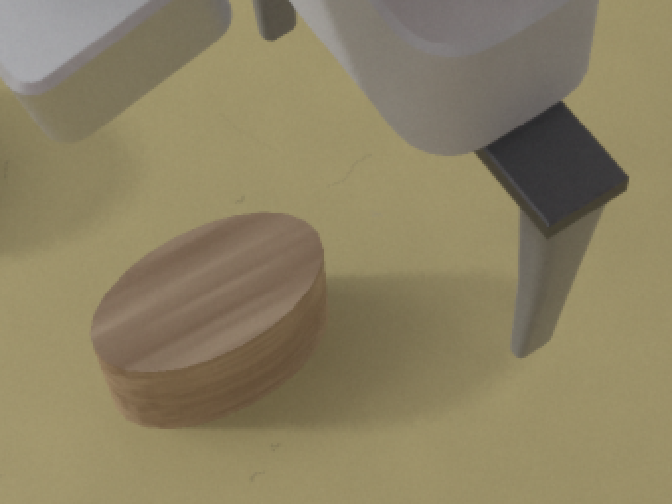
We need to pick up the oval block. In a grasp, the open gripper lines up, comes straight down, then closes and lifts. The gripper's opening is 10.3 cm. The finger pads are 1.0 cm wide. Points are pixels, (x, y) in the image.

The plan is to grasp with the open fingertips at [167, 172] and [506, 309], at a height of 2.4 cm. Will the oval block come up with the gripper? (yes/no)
no
